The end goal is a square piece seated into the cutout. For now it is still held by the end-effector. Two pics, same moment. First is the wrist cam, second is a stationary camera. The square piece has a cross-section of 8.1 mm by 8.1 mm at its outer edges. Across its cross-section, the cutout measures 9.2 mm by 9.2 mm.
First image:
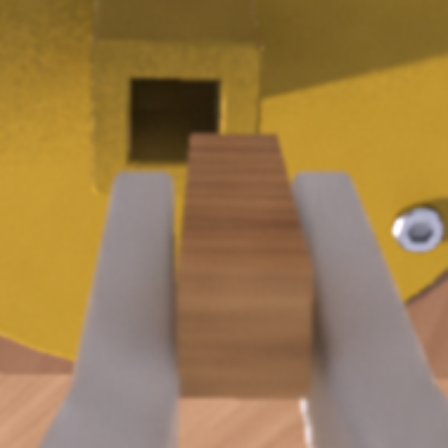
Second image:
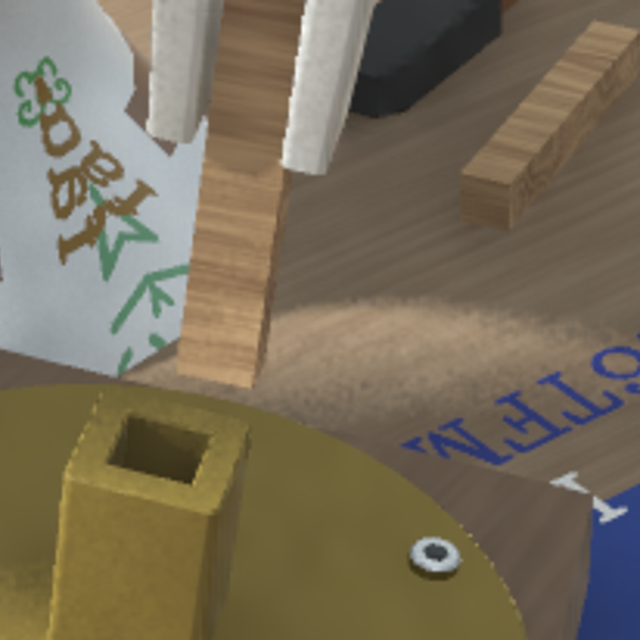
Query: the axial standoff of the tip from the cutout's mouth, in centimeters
1.22
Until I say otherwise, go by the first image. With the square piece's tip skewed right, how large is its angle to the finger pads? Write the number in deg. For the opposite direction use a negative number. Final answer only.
2
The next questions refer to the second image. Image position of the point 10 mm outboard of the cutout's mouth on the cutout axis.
(169, 372)
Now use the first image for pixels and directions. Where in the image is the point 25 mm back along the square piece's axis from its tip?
(237, 233)
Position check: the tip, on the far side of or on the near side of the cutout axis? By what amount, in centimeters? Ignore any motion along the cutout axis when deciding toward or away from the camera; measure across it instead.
0.06 cm to the far side
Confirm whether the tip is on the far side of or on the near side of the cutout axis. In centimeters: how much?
0.06 cm to the far side
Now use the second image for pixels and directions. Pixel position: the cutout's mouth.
(160, 447)
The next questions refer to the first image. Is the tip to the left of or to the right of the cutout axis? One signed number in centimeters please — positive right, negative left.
0.53
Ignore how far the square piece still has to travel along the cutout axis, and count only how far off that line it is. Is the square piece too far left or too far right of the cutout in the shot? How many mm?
Right, 5.3 mm
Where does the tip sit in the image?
(233, 176)
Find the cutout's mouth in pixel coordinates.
(175, 122)
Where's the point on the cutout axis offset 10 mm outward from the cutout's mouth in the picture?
(176, 164)
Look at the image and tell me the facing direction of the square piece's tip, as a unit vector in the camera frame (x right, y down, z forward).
[0.04, -0.19, 0.98]
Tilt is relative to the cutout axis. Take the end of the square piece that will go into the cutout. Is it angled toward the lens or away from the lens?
Away from the lens
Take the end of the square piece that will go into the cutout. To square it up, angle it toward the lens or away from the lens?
Toward the lens
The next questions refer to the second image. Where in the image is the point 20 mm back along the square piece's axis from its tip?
(246, 182)
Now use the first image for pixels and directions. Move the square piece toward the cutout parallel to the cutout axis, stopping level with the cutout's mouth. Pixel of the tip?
(227, 124)
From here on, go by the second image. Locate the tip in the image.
(220, 368)
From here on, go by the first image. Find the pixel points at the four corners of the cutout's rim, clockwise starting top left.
(130, 79), (222, 80), (219, 164), (129, 163)
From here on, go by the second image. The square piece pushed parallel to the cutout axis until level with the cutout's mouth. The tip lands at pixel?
(207, 459)
